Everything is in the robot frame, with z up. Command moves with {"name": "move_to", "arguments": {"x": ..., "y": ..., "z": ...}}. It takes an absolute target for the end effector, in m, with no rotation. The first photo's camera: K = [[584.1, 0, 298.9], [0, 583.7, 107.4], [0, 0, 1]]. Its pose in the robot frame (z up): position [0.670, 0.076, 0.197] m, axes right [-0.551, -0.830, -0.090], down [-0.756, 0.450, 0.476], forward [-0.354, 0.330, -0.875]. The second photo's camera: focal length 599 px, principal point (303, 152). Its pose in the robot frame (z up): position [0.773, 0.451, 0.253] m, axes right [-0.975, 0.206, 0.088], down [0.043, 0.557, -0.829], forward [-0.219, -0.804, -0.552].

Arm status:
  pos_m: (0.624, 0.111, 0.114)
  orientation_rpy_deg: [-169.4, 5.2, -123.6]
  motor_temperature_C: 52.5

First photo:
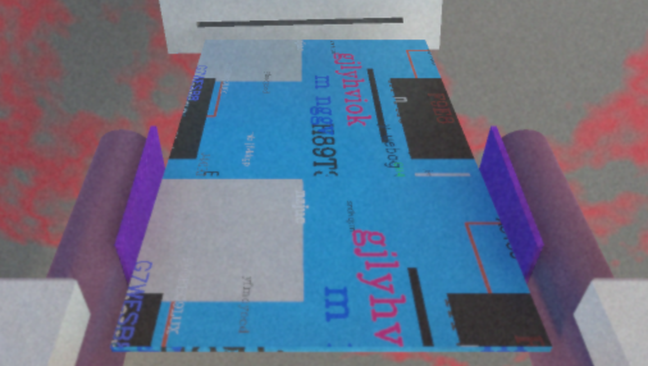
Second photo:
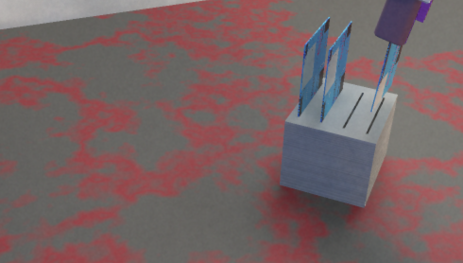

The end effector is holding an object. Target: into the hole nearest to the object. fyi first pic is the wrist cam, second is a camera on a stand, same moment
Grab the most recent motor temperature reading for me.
52.5 C
